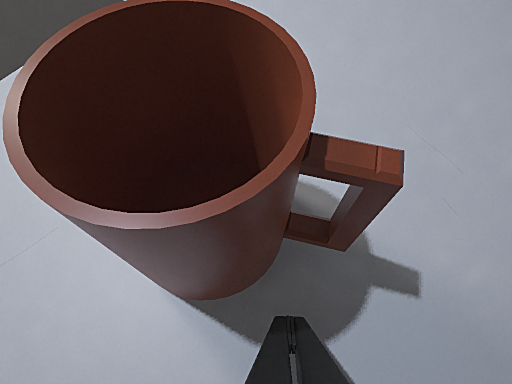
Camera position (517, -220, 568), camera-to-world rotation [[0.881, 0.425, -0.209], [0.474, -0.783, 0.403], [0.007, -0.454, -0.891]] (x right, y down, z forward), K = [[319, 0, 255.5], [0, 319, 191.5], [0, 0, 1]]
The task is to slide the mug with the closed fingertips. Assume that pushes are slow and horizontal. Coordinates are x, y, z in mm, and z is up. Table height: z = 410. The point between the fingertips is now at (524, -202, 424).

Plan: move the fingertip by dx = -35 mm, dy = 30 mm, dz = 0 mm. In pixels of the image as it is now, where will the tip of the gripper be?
(250, 223)

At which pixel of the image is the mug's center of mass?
(211, 188)

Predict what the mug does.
It slides, and turns counterclockwise by about 10° (seen from above).

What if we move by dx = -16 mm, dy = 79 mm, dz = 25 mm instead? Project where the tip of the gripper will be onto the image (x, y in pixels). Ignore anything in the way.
(337, 135)

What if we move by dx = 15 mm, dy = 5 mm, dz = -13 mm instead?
(321, 329)

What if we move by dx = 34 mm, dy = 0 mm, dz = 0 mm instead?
(367, 364)

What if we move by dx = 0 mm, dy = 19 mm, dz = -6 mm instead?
(305, 283)

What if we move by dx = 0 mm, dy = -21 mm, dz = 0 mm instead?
(265, 370)

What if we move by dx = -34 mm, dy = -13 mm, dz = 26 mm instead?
(192, 298)
